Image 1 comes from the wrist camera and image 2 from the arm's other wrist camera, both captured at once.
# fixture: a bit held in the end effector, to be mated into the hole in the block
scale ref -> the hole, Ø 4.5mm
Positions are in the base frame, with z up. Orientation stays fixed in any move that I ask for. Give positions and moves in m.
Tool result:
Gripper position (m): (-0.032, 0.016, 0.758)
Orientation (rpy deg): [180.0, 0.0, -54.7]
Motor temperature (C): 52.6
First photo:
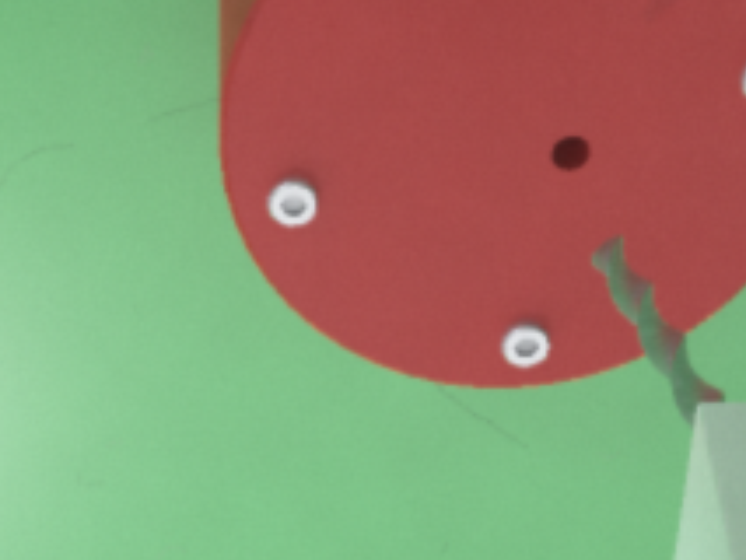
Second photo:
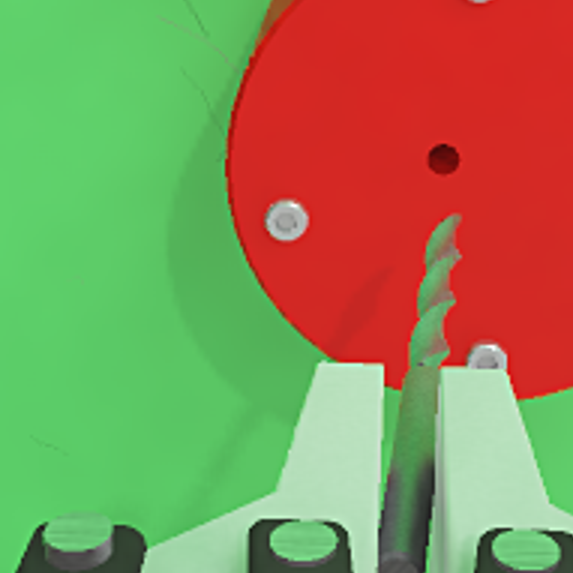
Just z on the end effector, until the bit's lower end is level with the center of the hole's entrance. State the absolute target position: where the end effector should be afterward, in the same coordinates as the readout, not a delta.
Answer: (-0.032, 0.016, 0.735)

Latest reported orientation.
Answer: [180.0, 0.0, -54.7]

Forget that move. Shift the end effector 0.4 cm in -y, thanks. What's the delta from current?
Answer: (0.000, -0.004, 0.000)
